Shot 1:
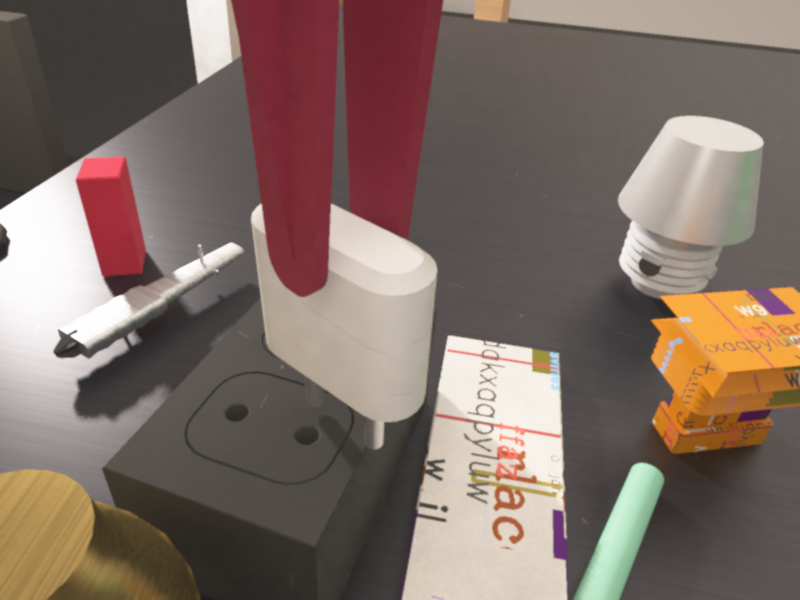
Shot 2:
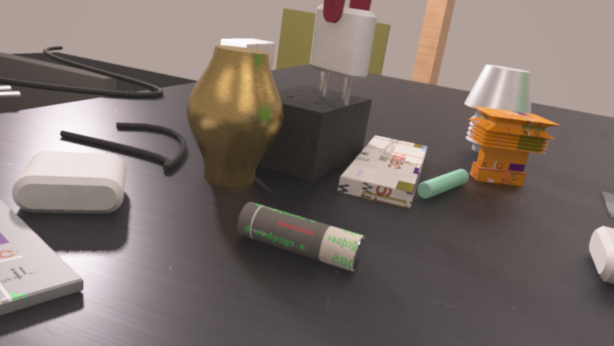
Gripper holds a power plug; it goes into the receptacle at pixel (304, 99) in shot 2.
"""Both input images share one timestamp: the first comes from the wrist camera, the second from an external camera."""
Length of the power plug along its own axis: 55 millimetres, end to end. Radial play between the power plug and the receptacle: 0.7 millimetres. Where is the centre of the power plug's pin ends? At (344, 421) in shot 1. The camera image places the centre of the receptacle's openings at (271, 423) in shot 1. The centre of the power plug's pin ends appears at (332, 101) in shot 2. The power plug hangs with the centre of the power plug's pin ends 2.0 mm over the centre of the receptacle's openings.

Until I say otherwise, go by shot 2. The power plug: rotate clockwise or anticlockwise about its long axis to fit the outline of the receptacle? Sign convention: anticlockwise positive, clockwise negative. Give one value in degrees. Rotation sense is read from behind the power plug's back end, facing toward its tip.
+20

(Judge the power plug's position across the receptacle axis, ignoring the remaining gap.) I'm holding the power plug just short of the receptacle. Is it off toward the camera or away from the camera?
It's off toward the camera.

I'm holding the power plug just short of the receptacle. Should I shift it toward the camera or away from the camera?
I should shift it away from the camera.

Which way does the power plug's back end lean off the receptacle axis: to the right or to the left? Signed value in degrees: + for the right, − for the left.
-1

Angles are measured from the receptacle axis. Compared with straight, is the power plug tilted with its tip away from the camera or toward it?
It's tilted with its tip away from the camera.

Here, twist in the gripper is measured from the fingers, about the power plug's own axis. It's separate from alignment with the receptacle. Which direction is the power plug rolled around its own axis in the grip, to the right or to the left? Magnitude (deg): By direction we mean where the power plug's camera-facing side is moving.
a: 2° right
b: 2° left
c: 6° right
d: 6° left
c

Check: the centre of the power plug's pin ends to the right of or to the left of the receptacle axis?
Right

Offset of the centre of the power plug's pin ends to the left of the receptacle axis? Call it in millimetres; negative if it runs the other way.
-17.5

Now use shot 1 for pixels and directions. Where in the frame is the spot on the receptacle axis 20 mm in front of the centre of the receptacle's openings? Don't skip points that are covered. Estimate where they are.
(265, 361)

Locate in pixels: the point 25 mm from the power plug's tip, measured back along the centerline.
(342, 345)

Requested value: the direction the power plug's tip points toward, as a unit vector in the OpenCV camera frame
[-0.04, 0.78, 0.63]

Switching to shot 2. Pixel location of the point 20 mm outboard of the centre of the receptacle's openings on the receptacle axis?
(309, 67)

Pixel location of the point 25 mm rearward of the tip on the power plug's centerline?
(338, 60)

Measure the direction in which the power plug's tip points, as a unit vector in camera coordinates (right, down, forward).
[-0.12, 0.93, 0.34]

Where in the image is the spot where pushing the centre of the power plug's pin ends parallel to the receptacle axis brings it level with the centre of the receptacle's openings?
(332, 104)

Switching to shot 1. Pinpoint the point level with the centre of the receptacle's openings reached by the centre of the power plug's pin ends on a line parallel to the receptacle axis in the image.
(344, 427)

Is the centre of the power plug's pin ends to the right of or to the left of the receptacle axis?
Right

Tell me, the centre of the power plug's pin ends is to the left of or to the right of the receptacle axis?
Right
